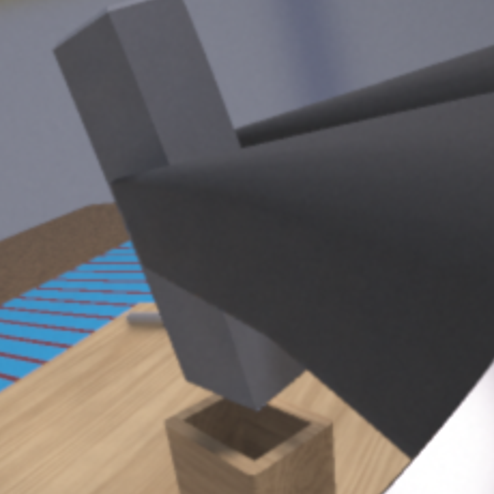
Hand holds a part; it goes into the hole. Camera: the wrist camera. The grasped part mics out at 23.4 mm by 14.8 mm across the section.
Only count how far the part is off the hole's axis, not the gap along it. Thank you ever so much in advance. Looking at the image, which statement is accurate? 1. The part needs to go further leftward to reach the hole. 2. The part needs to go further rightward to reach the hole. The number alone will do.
1
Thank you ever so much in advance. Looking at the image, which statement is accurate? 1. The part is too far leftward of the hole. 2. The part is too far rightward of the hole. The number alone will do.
2
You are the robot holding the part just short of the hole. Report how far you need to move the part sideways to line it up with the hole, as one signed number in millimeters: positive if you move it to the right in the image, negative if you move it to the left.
-1.6 mm
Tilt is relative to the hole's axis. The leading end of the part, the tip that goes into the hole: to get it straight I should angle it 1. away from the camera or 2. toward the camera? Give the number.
2
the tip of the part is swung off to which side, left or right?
right
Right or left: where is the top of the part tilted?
left
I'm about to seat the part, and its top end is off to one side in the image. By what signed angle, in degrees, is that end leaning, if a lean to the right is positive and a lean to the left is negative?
-8°
